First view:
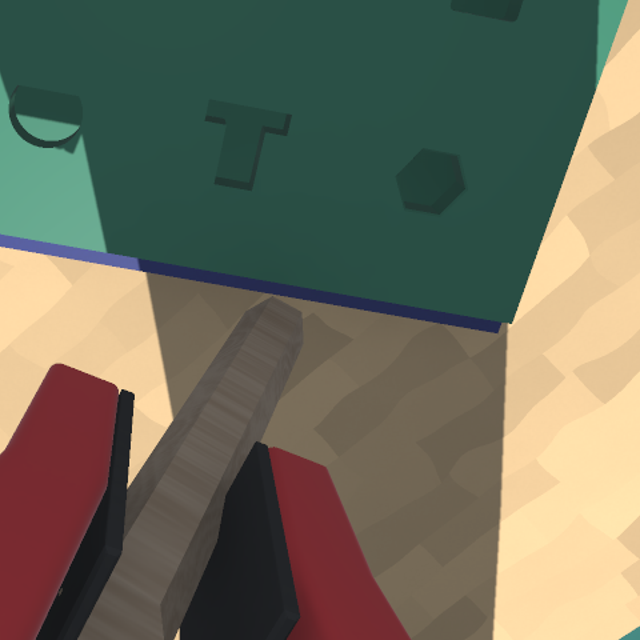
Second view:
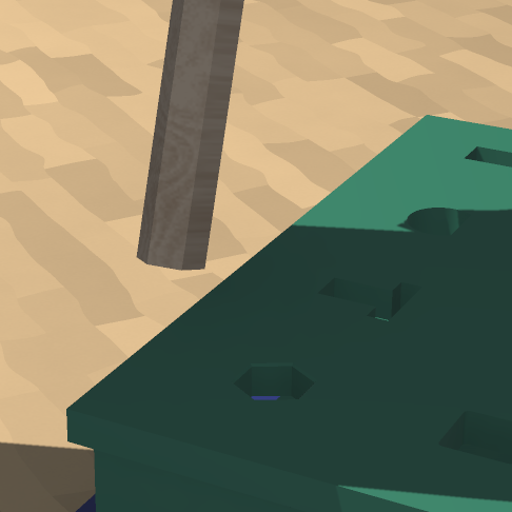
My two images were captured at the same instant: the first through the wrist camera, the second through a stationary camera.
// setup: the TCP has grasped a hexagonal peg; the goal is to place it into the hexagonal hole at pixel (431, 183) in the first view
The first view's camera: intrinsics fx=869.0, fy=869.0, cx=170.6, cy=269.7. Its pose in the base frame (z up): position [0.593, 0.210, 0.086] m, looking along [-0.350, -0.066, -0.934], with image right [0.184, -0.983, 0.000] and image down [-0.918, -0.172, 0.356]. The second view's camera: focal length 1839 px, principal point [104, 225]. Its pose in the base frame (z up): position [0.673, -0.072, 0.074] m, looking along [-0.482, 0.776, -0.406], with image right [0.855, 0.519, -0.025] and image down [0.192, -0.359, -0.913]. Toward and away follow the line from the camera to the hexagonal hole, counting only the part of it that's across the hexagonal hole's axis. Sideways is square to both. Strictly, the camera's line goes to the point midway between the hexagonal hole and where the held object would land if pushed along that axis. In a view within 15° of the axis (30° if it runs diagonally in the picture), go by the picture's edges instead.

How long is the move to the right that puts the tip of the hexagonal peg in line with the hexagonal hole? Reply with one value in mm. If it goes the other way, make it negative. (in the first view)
37.4
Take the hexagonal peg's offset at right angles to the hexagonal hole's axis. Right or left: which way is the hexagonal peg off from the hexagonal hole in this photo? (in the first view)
It's off to the left.
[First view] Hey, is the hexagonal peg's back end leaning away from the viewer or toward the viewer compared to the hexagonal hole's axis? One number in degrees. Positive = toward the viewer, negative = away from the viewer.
12
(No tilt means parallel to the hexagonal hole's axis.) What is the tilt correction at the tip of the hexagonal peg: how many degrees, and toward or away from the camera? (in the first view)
12° toward the camera
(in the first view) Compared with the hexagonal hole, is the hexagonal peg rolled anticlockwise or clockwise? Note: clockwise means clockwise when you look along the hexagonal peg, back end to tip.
clockwise
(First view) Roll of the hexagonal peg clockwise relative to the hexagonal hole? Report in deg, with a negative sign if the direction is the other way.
13
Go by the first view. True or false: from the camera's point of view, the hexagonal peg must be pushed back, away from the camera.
False
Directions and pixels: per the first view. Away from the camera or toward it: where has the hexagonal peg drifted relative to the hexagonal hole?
Away from it
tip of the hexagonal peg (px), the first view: [274, 327]
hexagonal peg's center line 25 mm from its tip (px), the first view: [244, 381]
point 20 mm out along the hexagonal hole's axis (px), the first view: [467, 216]
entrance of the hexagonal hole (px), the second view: [274, 381]
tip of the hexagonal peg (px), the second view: [170, 263]
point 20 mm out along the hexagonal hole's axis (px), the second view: [275, 265]
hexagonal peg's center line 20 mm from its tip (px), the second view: [186, 149]
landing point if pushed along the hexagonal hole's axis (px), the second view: [170, 285]
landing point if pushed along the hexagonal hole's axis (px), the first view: [272, 317]
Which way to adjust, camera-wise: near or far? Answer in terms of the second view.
Near.
